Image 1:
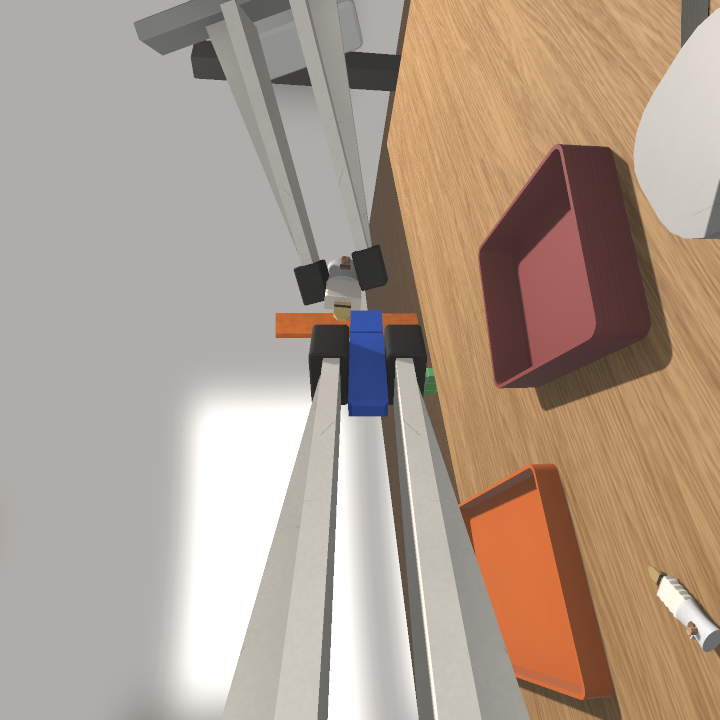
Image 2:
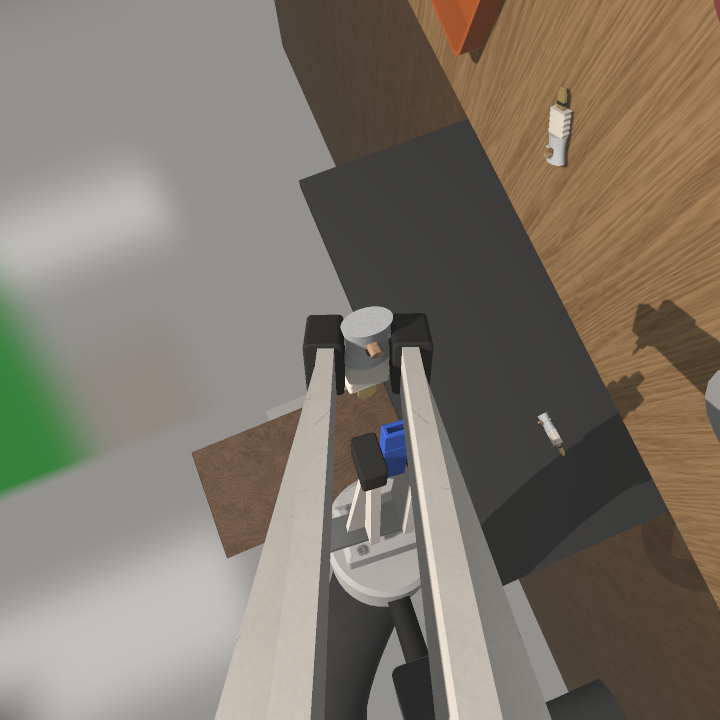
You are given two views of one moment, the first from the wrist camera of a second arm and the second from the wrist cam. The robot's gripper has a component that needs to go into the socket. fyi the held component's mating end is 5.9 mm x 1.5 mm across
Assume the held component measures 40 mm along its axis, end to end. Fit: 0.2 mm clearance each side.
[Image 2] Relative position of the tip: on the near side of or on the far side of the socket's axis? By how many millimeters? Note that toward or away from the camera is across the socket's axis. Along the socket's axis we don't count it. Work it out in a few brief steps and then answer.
Image 2: tip at (366, 397), socket at (396, 428)
Image 1: tip at (341, 320), socket at (366, 316)
Let g be the gap along the axis, d the offset away from image 2's camera, and s the offset to the right in image 2
s ≈ -10.4 mm
In image 2 it looks 8.3 mm out along the axis: 0.41 g + 0.91 d + 0.07 s = 8.3
In image 1 it looks -0.9 mm out along the axis: 0.51 g - 0.81 d + 0.29 s = -0.9
Solving: g = 11.6 mm, d = 4.7 mm
Answer: 4.7 mm to the far side

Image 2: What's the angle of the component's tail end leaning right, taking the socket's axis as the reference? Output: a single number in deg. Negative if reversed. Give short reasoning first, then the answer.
Tip at (366, 397)
30 mm back along its center line: (366, 344)
If it were straight, that would be at (366, 344)
The difference has a component of 0.2 px right
At about 3.76 px/mm, that's 0.2 / 3.76 = 0.1 mm
Its tail end leans asin(0.1 / 30) = 0° that way
Answer: 0

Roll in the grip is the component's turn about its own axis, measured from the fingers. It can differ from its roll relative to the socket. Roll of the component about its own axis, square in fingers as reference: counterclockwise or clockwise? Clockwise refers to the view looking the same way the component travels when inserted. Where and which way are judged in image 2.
Counterclockwise
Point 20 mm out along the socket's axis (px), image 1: (365, 286)
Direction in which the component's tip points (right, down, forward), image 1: [0.00, 0.58, -0.81]
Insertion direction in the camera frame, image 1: [0.00, 0.59, -0.81]
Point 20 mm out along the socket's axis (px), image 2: (400, 400)
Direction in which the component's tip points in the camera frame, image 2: [0.01, 0.53, 0.85]
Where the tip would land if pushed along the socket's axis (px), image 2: (366, 413)
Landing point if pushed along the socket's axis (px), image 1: (340, 339)
